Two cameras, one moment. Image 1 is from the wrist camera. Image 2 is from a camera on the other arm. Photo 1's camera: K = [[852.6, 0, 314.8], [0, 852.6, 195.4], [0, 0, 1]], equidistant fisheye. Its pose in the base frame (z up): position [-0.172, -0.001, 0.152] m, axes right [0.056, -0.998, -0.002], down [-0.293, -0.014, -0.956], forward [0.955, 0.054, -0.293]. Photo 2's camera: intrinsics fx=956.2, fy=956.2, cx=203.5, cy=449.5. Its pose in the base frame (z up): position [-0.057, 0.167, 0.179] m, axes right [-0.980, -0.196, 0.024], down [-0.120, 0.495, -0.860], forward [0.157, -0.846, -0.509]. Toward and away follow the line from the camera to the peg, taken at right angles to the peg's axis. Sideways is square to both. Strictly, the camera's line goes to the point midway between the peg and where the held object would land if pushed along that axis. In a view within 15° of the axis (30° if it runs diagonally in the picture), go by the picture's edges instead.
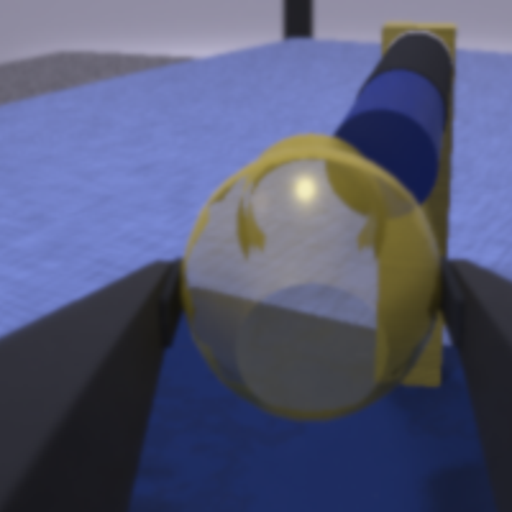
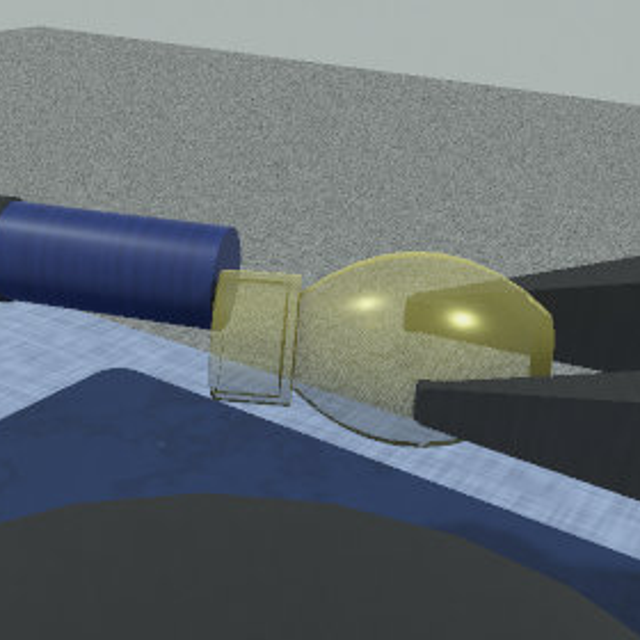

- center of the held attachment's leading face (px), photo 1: (311, 199)
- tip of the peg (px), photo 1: (381, 165)
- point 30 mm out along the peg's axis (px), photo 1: (361, 219)
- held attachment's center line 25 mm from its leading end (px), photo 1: (311, 250)
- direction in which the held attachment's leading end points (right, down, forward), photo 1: [-0.01, -0.29, 0.96]
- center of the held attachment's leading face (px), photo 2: (217, 335)
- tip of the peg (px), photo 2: (226, 279)
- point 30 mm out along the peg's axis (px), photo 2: (383, 301)
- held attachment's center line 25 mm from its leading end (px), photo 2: (354, 345)
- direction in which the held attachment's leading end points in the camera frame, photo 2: [-0.99, -0.09, 0.11]
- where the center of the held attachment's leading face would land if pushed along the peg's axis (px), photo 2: (206, 333)
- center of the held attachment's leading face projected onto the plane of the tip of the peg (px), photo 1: (313, 196)
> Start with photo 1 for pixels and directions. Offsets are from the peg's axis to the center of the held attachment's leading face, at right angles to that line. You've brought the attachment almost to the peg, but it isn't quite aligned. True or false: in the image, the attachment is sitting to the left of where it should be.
True
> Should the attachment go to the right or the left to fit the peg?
It should go to the right.
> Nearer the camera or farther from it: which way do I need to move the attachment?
Nearer the camera.
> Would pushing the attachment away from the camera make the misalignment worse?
Yes
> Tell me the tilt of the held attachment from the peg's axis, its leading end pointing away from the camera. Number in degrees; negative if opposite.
4
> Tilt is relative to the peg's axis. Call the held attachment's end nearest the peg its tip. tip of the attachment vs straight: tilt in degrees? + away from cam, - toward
+4°
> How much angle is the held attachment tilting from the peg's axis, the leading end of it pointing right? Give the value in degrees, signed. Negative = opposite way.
-9
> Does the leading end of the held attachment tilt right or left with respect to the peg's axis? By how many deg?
9 degrees left
